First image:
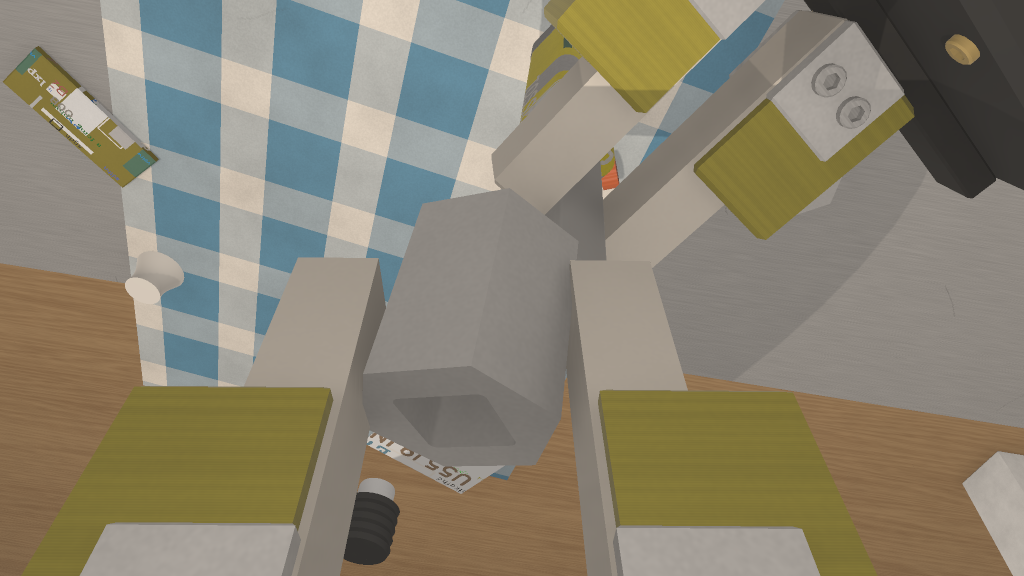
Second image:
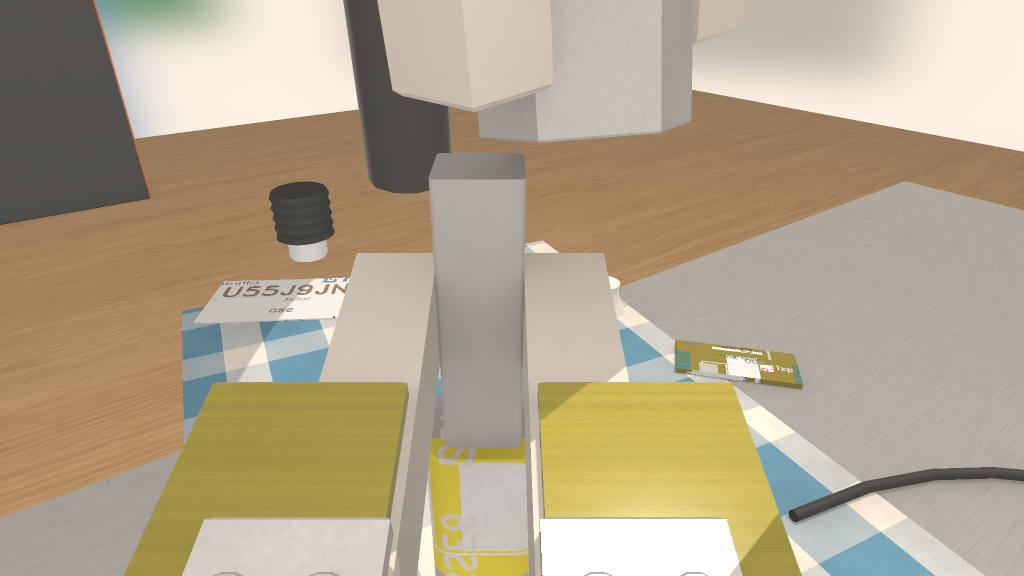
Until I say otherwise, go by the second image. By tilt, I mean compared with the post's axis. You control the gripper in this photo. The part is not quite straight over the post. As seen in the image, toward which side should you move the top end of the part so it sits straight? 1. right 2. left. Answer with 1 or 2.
1
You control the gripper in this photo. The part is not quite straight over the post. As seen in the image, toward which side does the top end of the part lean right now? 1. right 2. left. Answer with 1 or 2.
2
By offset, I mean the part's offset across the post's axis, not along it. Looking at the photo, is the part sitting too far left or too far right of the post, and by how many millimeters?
Too far right, 14 mm
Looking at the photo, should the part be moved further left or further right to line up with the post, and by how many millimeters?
Further left, 14 mm
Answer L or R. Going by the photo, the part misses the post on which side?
R
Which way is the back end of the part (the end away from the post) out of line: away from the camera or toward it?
Away from the camera
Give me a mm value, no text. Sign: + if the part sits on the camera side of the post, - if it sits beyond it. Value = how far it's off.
-1
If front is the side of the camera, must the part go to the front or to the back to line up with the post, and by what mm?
To the front, 1 mm.
